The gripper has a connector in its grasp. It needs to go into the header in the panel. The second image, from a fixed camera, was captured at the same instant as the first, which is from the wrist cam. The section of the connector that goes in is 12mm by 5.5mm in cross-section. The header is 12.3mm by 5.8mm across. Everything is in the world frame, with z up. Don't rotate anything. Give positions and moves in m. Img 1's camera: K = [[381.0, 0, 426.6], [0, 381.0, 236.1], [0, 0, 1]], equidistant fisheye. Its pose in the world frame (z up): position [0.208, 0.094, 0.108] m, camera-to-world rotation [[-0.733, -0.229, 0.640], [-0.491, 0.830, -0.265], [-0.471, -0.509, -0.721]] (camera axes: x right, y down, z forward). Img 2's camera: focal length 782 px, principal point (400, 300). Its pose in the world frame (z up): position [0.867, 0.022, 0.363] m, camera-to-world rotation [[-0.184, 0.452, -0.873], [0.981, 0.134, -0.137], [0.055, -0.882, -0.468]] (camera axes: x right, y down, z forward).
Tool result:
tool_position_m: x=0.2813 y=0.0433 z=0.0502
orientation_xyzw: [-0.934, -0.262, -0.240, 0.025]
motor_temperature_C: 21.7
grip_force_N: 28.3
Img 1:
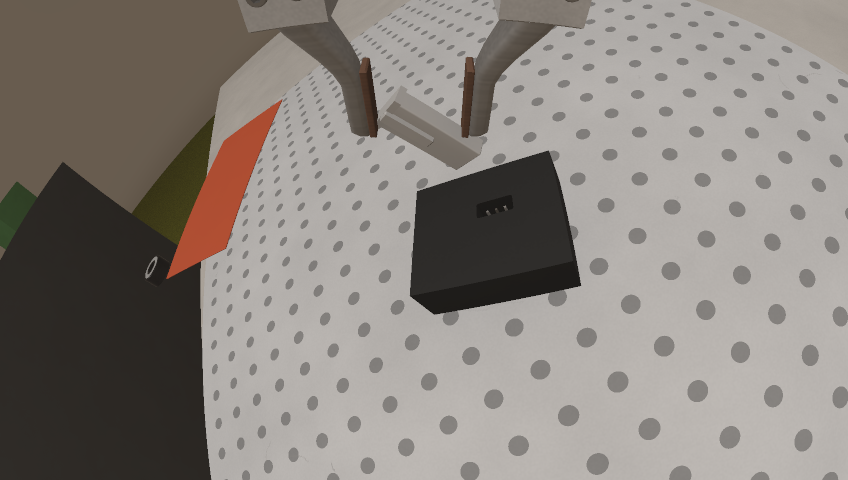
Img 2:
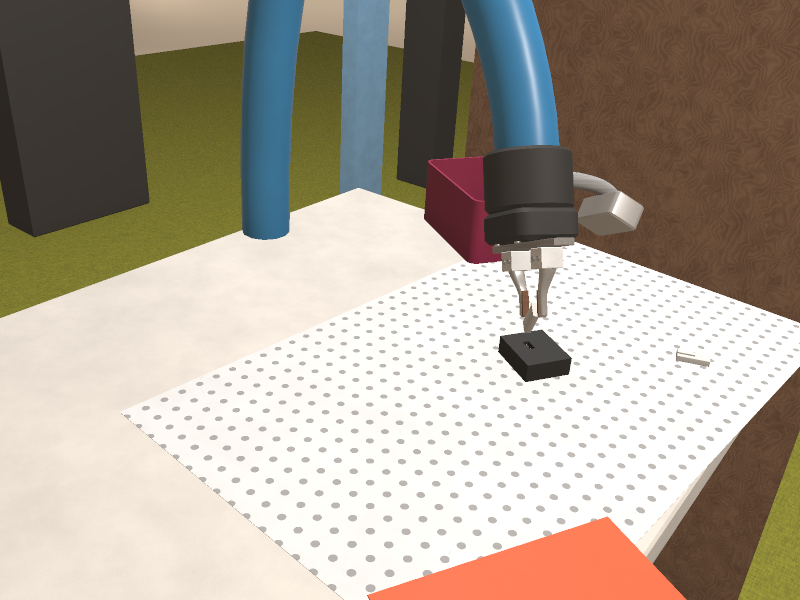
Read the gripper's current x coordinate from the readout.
0.2813
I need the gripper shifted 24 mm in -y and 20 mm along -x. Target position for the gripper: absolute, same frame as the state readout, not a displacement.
x=0.2613 y=0.0193 z=0.0502
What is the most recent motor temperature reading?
21.7 C
